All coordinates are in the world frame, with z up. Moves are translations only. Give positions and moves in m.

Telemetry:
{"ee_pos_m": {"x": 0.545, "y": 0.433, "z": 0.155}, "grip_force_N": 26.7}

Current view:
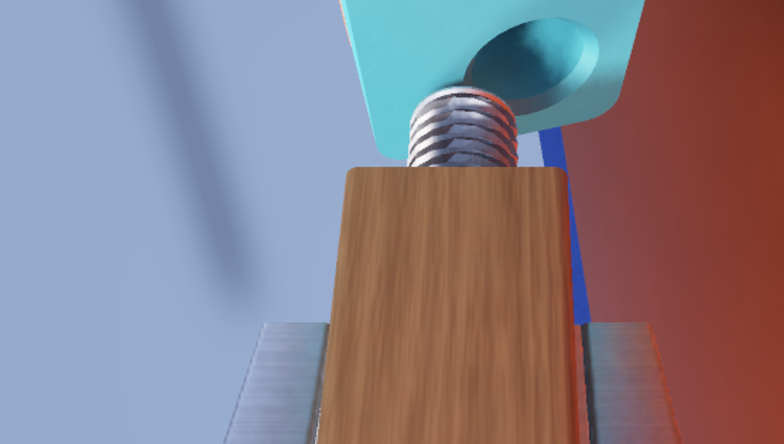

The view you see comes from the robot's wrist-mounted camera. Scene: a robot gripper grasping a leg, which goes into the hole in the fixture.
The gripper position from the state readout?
{"x": 0.545, "y": 0.433, "z": 0.155}
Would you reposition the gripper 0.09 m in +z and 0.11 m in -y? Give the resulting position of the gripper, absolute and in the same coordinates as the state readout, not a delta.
{"x": 0.545, "y": 0.323, "z": 0.245}
